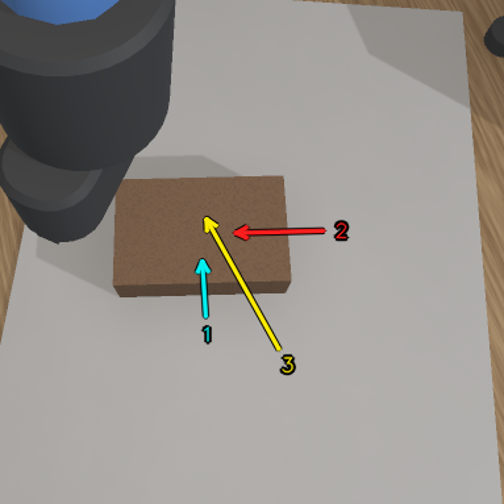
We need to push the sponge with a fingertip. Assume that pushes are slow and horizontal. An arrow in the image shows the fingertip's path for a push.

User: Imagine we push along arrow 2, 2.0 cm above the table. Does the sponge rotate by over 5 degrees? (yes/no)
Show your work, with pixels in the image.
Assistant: The push goes from (323, 230) to (236, 232).
In the image, it goes mostly left.
The center of mass is at (201, 236).
The push's line passes through the center of mass.
Pushing left, through the center of mass, slides it with almost no turn.
Answer: no
